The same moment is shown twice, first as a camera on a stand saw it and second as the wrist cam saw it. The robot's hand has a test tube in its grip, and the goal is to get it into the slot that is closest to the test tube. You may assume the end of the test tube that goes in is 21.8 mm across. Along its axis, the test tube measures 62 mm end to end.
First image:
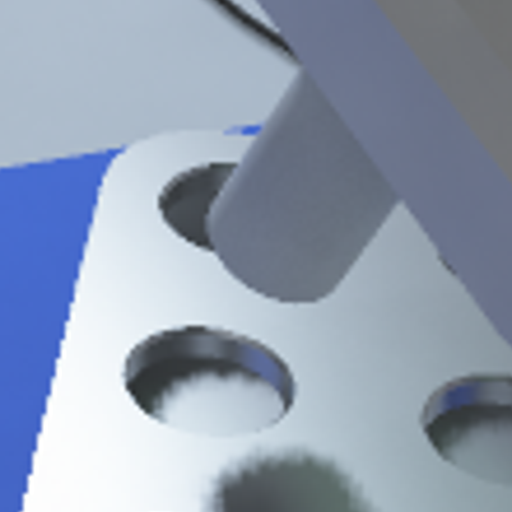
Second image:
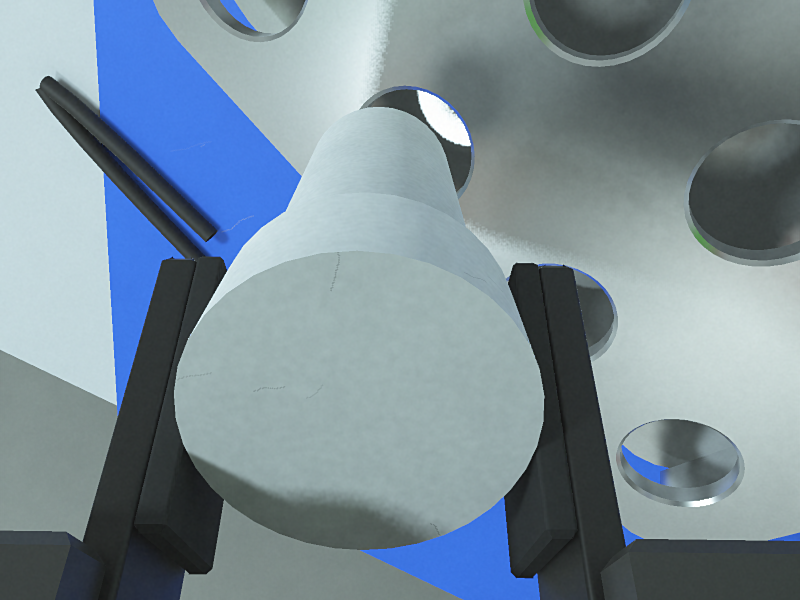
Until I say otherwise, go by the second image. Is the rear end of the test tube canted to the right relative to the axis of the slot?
yes
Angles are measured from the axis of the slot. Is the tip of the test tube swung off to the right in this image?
No.
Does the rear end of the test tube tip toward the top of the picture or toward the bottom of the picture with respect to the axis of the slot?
up
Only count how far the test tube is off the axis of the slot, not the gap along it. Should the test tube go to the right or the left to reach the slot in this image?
The left
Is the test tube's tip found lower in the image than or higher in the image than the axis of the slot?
higher
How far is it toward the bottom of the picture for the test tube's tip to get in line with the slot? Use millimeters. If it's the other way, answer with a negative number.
5.2
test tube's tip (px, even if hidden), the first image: x=273, y=247
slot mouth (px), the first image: x=208, y=380
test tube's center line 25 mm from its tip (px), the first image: x=347, y=139
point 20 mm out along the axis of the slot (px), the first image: x=225, y=275
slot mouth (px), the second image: x=409, y=154
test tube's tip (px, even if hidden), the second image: x=379, y=176
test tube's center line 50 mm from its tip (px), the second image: x=366, y=336
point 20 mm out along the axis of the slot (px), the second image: x=372, y=191
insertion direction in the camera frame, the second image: [0.33, -0.50, 0.80]
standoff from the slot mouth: 25.6 mm
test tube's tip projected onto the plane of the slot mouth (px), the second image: x=427, y=130
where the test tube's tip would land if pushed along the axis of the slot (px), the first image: x=250, y=382
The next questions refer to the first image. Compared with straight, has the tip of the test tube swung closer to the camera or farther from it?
farther
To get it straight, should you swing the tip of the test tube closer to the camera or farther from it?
closer
